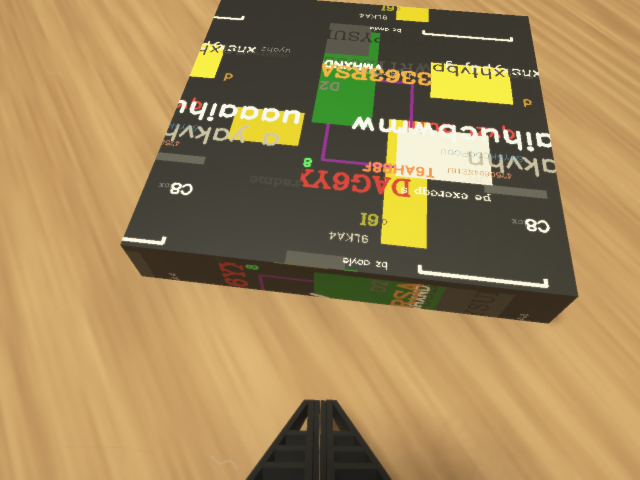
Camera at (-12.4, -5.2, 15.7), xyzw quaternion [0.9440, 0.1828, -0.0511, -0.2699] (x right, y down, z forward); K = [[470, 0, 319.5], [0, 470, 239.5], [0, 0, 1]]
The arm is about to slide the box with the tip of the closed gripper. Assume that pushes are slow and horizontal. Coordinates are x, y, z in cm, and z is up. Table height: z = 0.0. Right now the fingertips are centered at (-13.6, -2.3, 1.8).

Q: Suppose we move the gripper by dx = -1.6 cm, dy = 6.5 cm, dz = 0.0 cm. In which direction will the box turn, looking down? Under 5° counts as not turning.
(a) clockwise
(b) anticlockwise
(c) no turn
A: c

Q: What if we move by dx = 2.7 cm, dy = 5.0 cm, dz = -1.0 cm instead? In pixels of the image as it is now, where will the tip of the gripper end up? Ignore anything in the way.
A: (447, 304)
